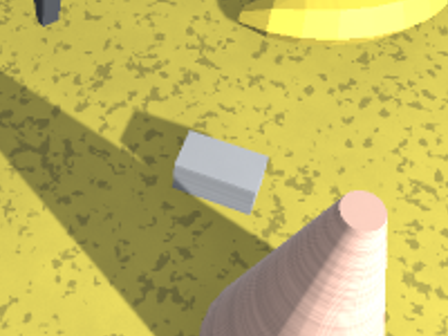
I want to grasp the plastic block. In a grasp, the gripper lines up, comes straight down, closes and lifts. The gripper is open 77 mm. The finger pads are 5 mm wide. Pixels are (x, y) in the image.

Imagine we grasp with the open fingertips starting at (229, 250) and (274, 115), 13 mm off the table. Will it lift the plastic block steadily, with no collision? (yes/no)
yes
